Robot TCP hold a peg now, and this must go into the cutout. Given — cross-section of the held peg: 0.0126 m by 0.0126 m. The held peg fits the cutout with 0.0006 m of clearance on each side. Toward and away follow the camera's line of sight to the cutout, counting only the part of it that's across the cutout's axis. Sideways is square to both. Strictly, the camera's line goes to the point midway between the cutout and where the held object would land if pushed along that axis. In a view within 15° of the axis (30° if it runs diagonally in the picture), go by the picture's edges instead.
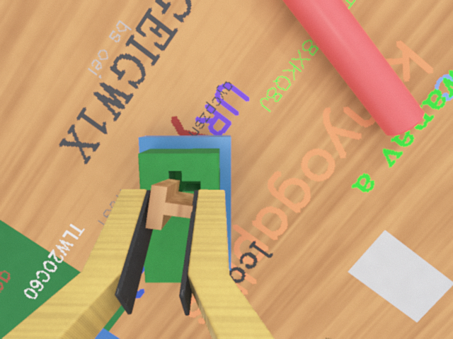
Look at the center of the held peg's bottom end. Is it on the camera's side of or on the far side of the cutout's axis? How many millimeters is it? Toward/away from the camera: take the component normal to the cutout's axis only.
far side, 1.6 mm
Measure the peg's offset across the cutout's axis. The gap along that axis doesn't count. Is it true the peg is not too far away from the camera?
No
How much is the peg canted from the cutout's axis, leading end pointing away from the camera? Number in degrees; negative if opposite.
+9
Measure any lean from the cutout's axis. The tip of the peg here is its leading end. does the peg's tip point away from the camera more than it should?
yes
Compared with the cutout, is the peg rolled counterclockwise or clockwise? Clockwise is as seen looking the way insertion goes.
clockwise
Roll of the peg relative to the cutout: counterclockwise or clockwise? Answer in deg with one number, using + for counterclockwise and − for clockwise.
-9
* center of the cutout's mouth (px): (184, 186)
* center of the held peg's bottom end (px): (182, 196)
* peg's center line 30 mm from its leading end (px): (171, 208)
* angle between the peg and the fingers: 43°
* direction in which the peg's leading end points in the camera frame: [-0.05, -0.01, 1.00]
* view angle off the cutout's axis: 16°
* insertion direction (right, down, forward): [0.00, -0.17, 0.99]
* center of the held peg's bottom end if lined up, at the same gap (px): (181, 191)
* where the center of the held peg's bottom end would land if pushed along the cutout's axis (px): (185, 190)
